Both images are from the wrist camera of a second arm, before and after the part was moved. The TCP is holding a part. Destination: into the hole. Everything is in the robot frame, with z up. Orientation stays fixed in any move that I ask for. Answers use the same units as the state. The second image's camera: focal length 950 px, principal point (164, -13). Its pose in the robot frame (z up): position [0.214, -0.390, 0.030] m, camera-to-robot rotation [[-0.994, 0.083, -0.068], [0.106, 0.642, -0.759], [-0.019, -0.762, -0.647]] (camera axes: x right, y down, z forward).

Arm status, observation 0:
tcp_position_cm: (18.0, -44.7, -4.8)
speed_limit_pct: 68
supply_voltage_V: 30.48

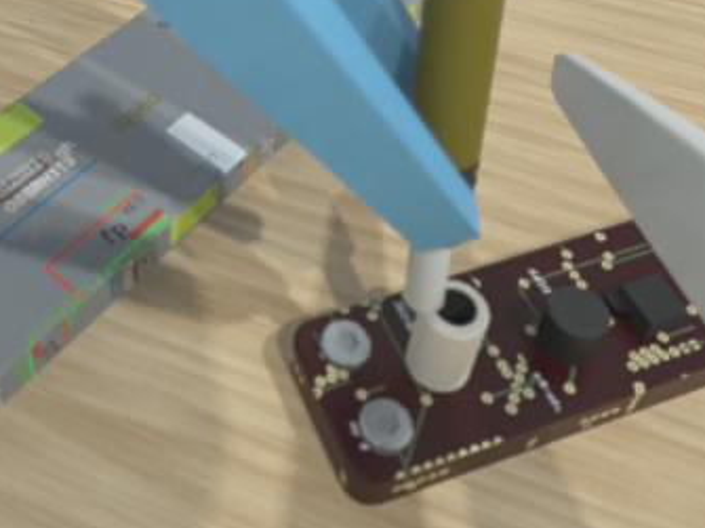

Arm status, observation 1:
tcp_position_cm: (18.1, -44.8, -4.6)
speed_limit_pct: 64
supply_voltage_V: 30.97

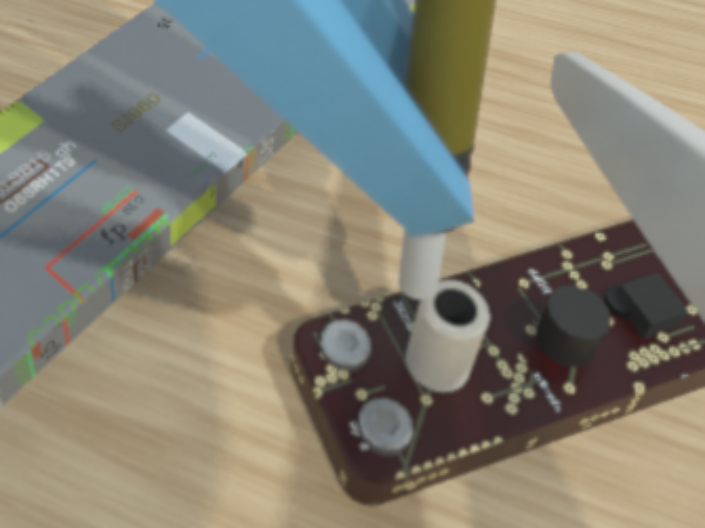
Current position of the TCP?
(18.1, -44.8, -4.6)
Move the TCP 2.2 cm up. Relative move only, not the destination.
(0.0, 0.0, 2.2)
